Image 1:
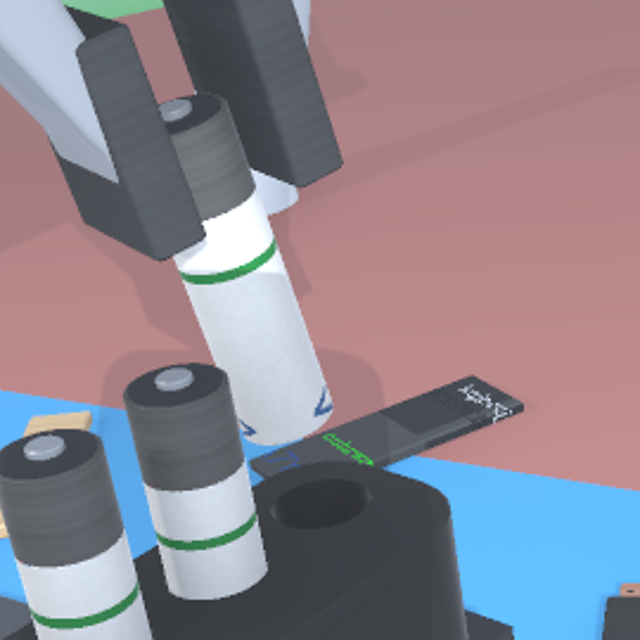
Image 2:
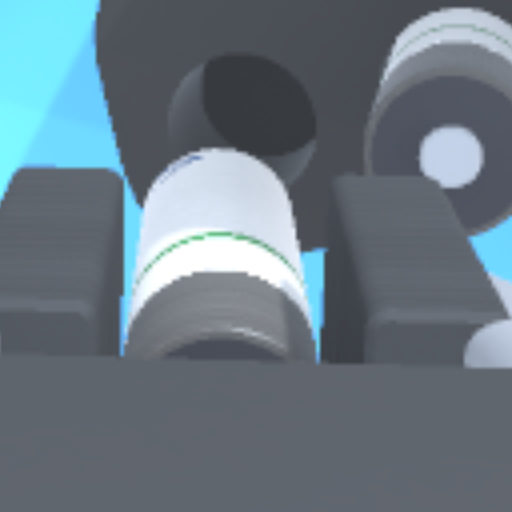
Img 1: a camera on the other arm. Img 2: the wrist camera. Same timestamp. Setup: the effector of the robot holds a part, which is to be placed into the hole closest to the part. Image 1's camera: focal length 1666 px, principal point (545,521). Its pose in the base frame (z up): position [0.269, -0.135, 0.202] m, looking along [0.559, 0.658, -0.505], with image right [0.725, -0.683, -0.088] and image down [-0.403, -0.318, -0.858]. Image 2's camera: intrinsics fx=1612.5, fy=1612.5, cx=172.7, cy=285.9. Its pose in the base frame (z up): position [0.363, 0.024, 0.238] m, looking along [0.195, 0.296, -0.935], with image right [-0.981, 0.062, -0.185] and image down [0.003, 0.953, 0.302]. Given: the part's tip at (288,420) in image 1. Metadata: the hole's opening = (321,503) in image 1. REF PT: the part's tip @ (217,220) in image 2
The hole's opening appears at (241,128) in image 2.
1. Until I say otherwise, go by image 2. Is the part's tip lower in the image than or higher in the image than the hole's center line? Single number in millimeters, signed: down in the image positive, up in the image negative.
6.5

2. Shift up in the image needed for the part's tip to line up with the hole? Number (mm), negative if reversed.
6.5

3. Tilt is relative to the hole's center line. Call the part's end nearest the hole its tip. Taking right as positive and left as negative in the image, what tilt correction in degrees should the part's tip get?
9°

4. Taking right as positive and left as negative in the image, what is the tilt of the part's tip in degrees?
-9°
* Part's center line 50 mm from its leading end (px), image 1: (174,115)
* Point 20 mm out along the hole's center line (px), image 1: (300,385)
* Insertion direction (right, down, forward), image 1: [0.09, 0.86, 0.51]
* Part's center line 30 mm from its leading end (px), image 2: (219,327)
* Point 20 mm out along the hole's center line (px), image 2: (209,175)
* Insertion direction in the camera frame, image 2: [0.18, -0.30, 0.94]
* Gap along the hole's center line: 12.0 mm
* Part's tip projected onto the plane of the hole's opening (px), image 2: (236,189)
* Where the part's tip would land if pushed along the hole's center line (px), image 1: (301,488)
